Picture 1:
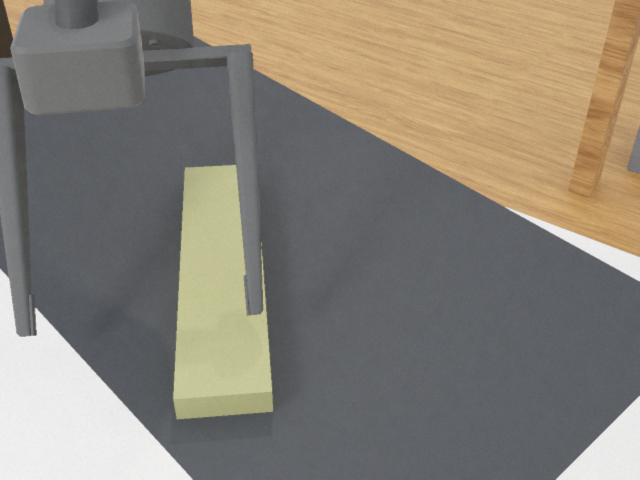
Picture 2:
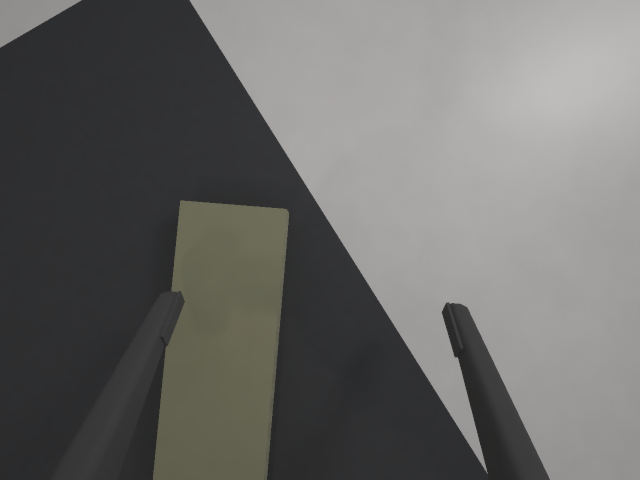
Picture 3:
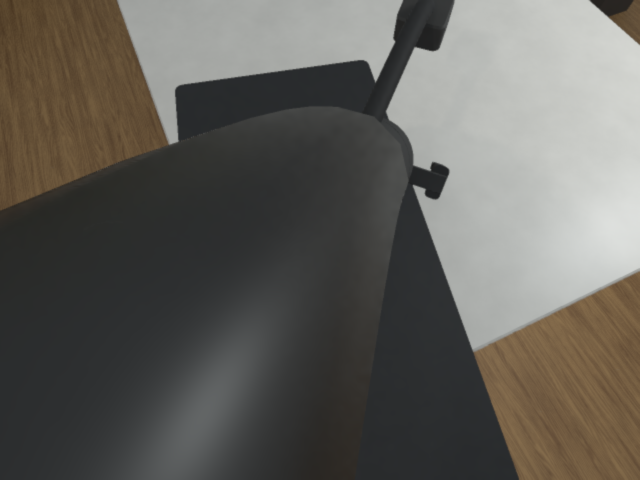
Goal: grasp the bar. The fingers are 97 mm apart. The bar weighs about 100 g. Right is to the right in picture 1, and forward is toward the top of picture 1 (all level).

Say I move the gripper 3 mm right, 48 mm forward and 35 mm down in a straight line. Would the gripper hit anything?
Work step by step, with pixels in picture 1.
Path of the gripper's tip: (142, 325) to (171, 307)
Height above the table: 26 mm to -9 mm
After 18 mm, a finger hits the bar at (252, 310).
Answer: Yes.
